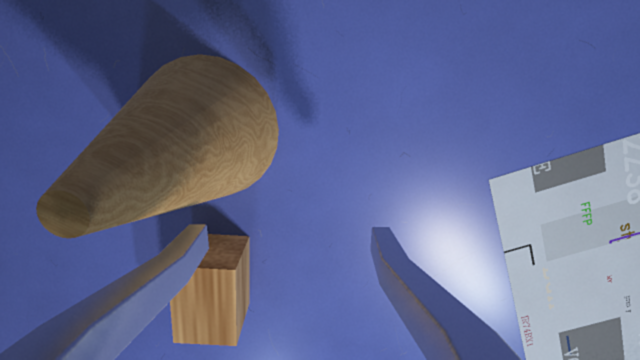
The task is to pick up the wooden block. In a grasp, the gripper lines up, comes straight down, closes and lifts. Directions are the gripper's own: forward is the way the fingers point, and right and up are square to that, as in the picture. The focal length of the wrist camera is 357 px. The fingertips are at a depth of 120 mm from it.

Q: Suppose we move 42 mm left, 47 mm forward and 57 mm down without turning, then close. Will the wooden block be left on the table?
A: No
